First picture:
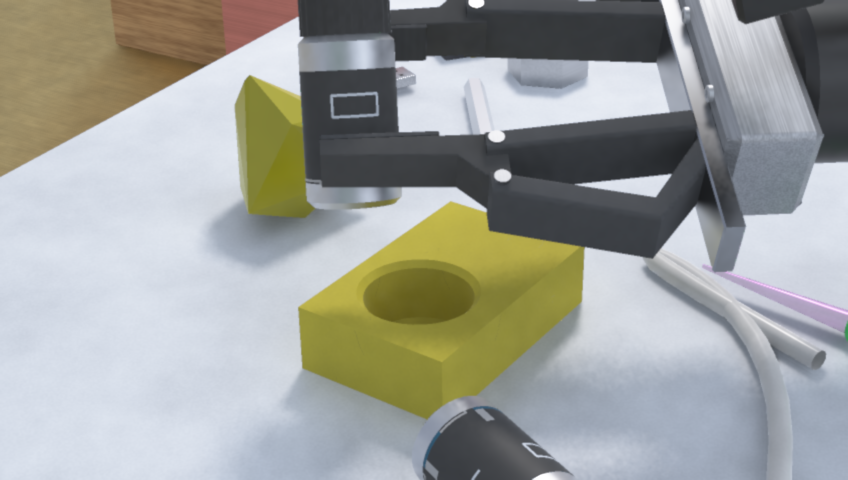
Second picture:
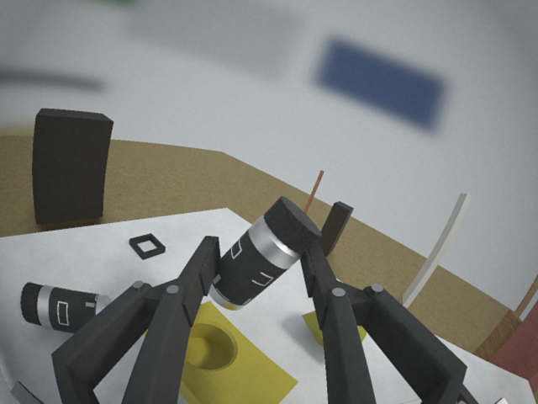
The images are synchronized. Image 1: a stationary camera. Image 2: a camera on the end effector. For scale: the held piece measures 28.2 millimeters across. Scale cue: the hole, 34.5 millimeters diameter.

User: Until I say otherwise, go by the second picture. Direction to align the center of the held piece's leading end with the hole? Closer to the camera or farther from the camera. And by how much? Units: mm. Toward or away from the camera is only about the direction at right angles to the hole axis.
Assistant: closer, 18.4 mm

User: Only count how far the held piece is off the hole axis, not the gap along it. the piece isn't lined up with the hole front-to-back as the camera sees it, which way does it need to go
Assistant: forward, toward the camera

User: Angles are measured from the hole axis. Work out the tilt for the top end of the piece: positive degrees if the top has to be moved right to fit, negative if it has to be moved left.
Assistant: -22°

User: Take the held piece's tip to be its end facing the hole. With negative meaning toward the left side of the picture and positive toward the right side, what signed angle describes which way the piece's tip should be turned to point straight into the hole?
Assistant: +22°

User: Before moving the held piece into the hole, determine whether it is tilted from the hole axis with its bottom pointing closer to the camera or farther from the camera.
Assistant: closer

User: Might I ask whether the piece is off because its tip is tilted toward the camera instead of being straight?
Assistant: Yes
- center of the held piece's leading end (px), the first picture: [355, 204]
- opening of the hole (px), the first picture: [418, 290]
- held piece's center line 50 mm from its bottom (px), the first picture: [345, 34]
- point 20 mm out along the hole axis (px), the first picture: [417, 234]
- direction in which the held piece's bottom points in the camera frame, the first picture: [0.05, 0.99, 0.13]
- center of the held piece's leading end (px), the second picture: [223, 291]
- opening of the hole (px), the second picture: [206, 343]
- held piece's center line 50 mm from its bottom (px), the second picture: [284, 233]
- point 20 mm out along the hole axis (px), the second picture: [212, 325]
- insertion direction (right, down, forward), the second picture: [-0.34, 0.89, 0.29]
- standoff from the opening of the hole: 30.6 mm
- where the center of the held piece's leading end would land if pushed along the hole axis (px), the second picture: [213, 322]
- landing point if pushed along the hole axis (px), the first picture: [358, 292]

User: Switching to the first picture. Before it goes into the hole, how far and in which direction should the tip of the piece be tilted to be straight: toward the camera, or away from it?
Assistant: 22° away from the camera

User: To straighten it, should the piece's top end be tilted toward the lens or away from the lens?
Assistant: Toward the lens, 22 degrees.
